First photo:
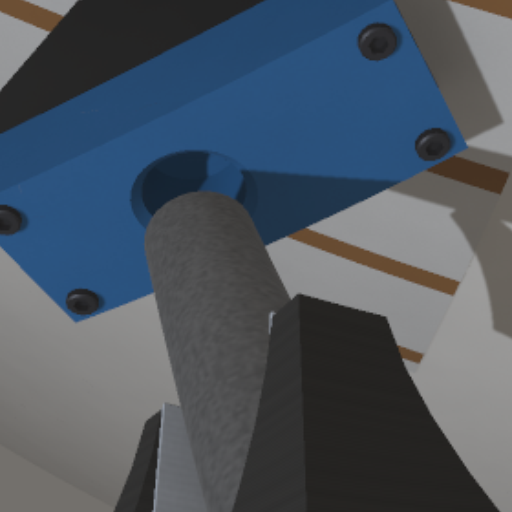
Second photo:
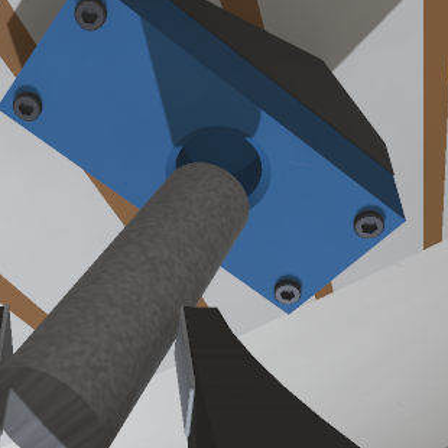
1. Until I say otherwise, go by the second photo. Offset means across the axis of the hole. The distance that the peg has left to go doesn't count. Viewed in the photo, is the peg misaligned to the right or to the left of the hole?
Left

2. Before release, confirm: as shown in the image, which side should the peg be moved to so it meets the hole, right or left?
Right

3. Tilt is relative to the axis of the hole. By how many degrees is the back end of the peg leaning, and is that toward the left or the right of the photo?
15°, toward the left.

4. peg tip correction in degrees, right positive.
-15
